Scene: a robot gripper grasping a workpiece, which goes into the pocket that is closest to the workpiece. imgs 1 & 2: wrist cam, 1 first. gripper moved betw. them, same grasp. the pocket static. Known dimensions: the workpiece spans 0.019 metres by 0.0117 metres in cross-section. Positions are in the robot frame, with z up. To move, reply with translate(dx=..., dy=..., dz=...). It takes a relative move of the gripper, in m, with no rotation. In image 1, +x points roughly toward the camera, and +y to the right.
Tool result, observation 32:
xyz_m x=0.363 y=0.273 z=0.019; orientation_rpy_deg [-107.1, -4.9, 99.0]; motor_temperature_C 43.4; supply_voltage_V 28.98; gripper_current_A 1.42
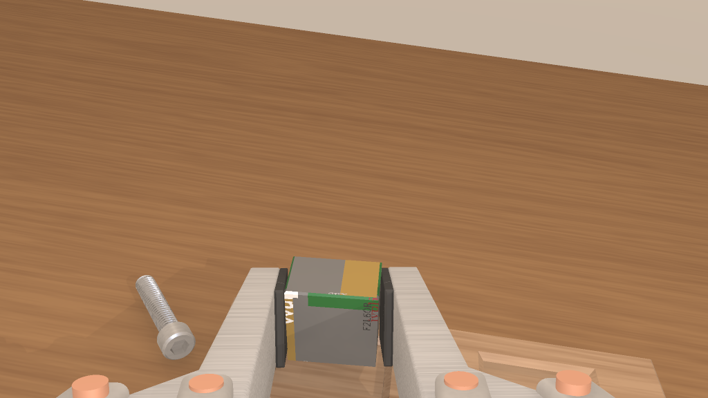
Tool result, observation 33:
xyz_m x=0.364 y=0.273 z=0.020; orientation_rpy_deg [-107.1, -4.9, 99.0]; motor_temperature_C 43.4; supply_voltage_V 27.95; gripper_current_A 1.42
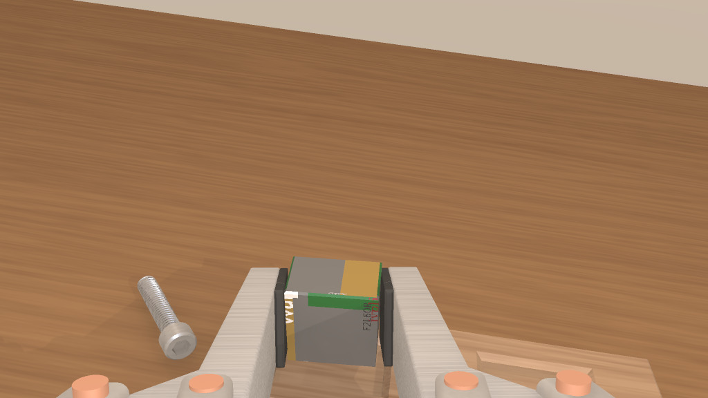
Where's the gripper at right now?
x=0.364 y=0.273 z=0.020
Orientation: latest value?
[-107.1, -4.9, 99.0]
